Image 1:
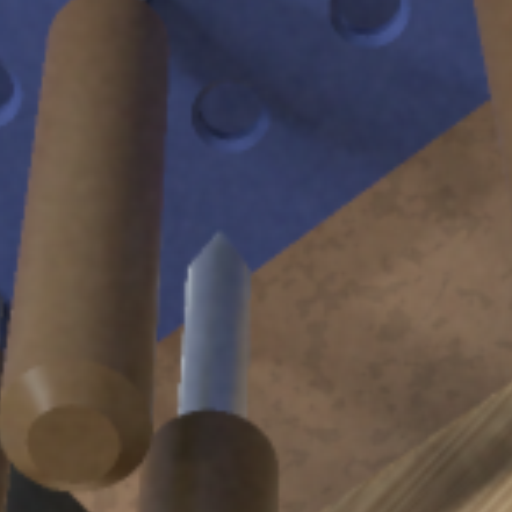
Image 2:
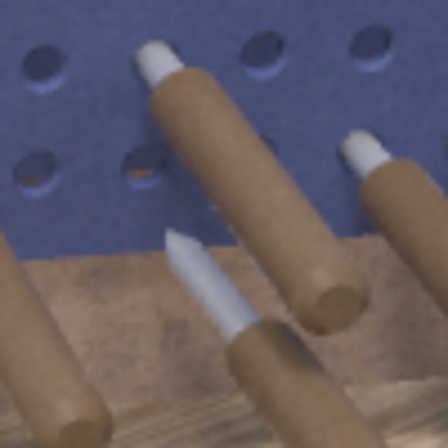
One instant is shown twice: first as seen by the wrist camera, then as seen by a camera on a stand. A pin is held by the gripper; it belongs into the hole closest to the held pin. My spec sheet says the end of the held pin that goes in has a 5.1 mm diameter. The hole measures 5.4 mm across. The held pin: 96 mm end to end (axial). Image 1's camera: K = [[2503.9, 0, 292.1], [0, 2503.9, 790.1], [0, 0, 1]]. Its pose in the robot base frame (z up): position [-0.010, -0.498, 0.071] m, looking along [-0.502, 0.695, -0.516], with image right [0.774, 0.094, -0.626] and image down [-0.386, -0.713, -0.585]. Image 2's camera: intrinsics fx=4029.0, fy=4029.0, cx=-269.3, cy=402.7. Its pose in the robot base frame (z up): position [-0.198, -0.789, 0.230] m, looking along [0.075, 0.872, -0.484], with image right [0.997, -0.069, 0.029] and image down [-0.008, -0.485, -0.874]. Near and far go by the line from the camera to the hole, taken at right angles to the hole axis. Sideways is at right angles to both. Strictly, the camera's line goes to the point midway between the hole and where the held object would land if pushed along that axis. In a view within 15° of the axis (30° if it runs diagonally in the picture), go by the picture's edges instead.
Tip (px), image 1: (220, 235)
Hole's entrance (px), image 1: (230, 115)
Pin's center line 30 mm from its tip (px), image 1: (212, 418)
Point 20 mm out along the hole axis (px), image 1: (230, 225)
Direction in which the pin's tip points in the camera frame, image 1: [0.00, -0.62, 0.78]
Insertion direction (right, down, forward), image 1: [-0.02, -0.65, 0.76]
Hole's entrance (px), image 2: (146, 165)
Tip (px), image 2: (167, 232)
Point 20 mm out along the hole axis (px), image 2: (192, 231)
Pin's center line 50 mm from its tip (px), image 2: (299, 401)
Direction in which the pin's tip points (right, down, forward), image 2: [-0.22, -0.44, 0.87]
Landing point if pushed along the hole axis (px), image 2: (129, 177)
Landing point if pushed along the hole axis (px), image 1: (221, 143)
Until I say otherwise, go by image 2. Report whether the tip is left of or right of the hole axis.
Left
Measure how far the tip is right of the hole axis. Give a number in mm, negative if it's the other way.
-2.8
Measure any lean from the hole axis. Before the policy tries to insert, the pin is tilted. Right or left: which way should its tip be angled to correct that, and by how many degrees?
Right, 1.9 degrees
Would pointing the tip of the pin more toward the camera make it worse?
No
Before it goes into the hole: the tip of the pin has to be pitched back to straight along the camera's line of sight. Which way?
Toward the lens
